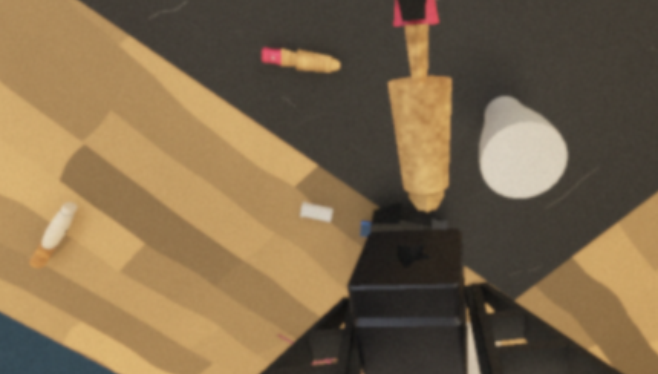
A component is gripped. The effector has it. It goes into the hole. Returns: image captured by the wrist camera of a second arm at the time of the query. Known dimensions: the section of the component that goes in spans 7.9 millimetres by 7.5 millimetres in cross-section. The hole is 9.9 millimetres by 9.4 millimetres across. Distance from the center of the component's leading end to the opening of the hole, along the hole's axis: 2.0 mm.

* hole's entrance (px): (408, 254)
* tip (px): (427, 208)
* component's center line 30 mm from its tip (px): (419, 77)
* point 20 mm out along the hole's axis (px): (397, 161)
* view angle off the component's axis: 66 degrees
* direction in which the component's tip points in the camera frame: [0.06, 0.93, 0.37]
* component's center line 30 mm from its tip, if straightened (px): (414, 78)
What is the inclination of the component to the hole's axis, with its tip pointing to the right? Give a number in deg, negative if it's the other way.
-2
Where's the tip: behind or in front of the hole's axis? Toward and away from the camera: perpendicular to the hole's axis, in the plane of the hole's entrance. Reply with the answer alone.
behind
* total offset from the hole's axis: 17 mm
